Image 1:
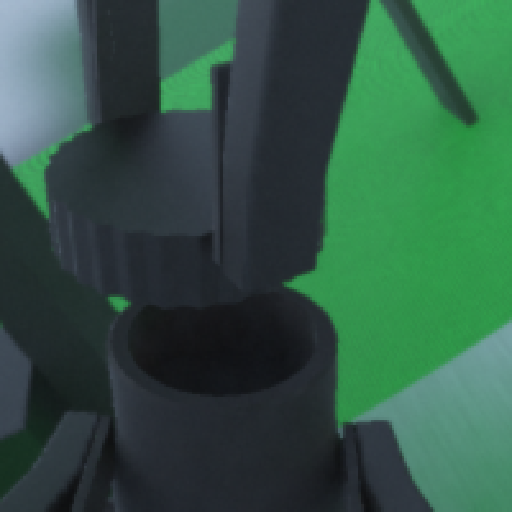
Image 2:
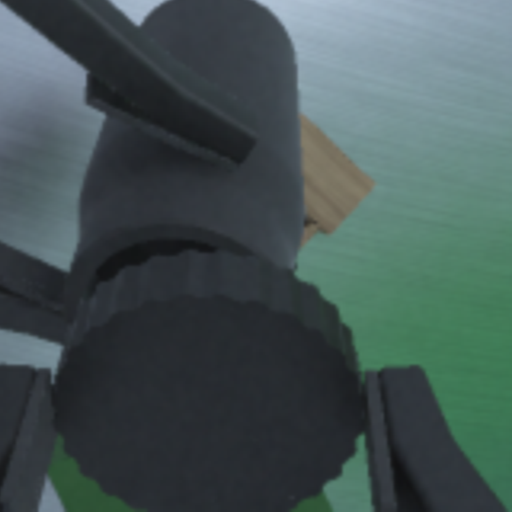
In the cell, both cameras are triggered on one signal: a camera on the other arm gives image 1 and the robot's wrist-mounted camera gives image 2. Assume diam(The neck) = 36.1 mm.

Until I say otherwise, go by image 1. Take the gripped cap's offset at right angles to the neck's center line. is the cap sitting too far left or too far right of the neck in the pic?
too far left
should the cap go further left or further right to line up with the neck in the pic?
further right
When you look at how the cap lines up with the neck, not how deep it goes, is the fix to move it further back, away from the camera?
No
